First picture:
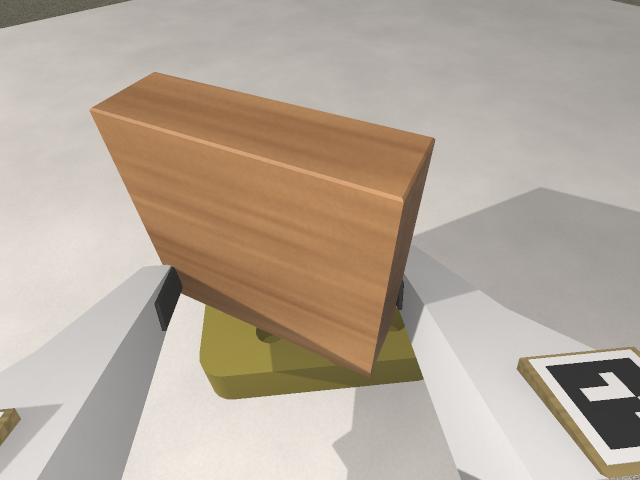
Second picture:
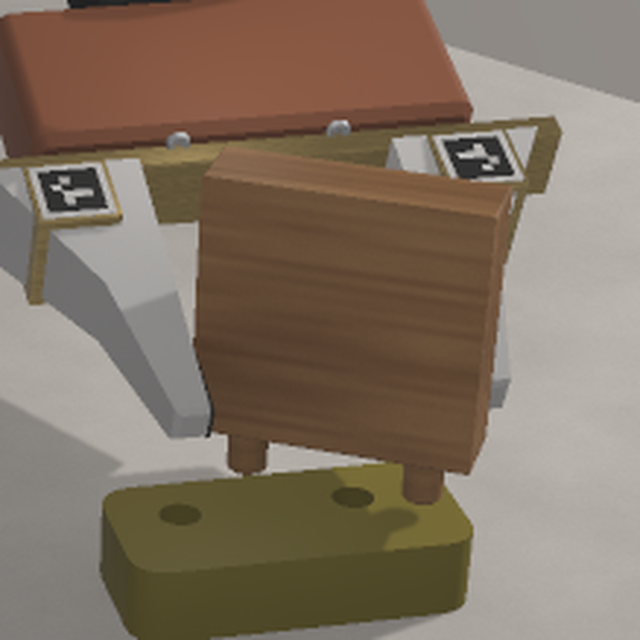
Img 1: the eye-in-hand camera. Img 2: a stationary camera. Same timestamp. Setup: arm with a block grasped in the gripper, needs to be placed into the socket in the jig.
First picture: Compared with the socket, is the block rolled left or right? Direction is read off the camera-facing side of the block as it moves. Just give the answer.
left
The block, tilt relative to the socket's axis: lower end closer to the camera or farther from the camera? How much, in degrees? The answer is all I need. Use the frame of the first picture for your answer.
0°
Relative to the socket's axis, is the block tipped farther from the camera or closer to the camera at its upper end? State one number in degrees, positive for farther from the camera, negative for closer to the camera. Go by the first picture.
0
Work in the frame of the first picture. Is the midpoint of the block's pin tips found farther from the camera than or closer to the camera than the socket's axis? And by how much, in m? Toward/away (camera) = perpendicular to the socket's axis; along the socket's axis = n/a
closer, 0.0017 m
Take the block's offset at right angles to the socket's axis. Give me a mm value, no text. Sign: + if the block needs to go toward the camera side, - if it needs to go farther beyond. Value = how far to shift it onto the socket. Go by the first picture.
-1.7
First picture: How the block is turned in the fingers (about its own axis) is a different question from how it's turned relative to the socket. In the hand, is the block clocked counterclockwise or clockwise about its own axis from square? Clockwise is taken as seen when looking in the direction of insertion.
clockwise
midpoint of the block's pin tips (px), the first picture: [283, 327]
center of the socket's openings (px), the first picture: [331, 324]
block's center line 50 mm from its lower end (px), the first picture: [262, 187]
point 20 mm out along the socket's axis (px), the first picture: [332, 282]
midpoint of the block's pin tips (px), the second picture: [333, 481]
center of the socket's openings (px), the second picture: [267, 505]
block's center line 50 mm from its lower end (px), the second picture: [351, 248]
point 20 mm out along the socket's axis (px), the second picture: [273, 415]
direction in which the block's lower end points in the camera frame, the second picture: [0.00, 0.85, 0.52]
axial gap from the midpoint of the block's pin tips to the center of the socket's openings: 0.0031 m
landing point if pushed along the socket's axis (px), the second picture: [332, 495]
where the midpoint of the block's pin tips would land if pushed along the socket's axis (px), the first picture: [284, 332]
